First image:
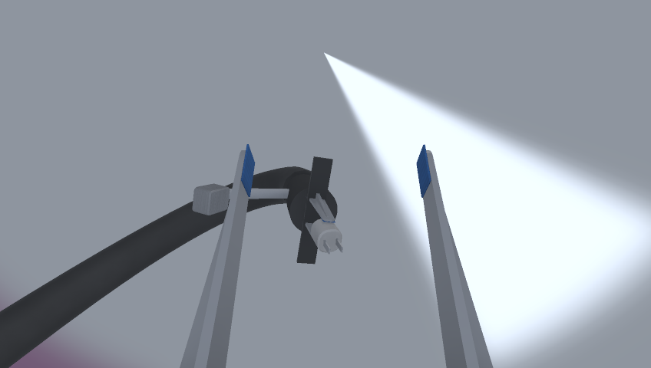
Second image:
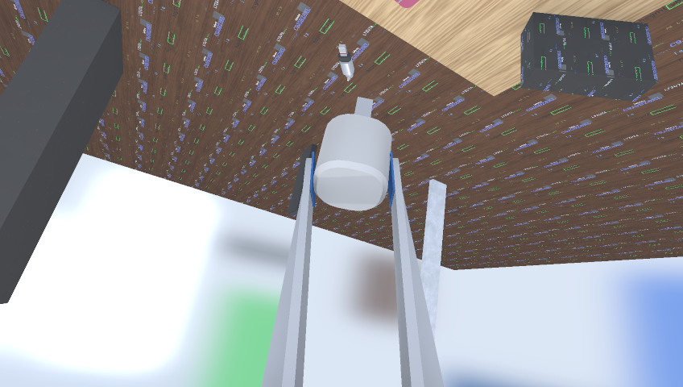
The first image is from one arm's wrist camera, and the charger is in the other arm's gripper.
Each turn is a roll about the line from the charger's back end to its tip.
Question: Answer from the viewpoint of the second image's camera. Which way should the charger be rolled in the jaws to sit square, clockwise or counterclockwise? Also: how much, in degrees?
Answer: counterclockwise, 9 deg
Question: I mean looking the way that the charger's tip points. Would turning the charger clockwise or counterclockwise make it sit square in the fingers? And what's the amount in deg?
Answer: counterclockwise, 9 deg
